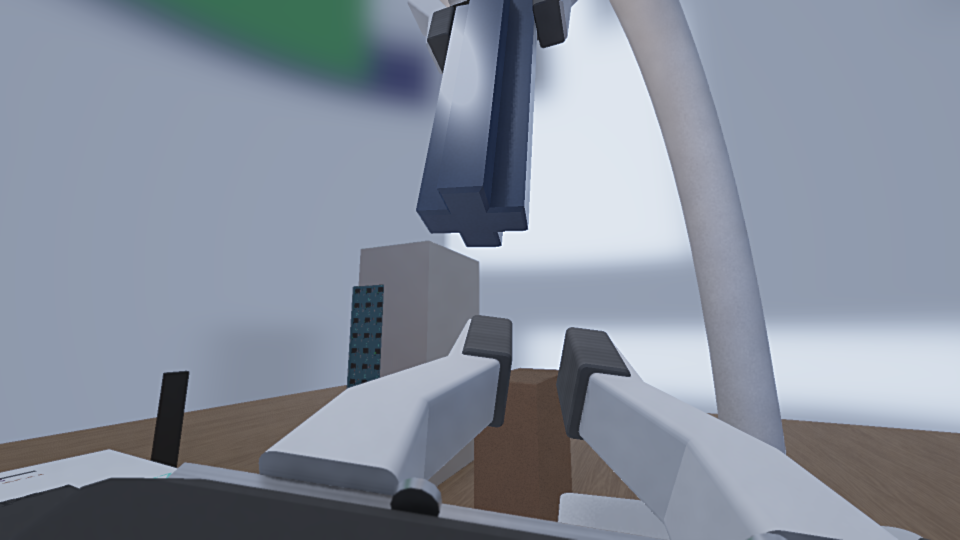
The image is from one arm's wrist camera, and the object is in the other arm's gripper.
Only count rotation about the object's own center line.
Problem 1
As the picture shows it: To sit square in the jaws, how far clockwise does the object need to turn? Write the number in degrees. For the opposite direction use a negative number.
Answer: -8

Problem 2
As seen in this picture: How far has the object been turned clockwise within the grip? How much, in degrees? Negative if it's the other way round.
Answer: 8
